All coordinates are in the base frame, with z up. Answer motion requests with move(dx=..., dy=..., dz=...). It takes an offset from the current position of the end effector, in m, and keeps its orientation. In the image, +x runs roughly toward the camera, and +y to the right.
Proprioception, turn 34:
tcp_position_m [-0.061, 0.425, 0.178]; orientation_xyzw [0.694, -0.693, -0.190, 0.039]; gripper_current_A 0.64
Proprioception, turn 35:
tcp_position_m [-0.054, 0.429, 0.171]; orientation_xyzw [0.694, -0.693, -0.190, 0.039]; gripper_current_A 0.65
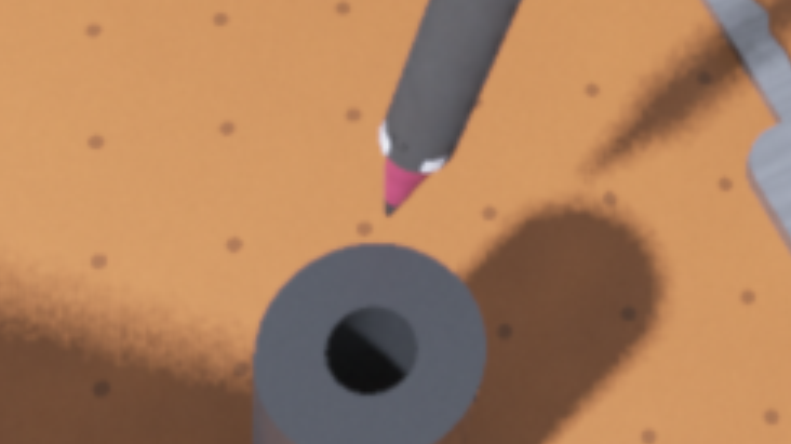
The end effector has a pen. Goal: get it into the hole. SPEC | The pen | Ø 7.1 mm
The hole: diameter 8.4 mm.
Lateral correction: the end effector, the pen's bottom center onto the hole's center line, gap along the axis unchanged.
move(dx=0.013, dy=-0.001, dz=0.000)
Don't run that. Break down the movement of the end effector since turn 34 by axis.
[0.007, 0.004, -0.007]
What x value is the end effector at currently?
-0.054 m
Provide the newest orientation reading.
[0.694, -0.693, -0.190, 0.039]
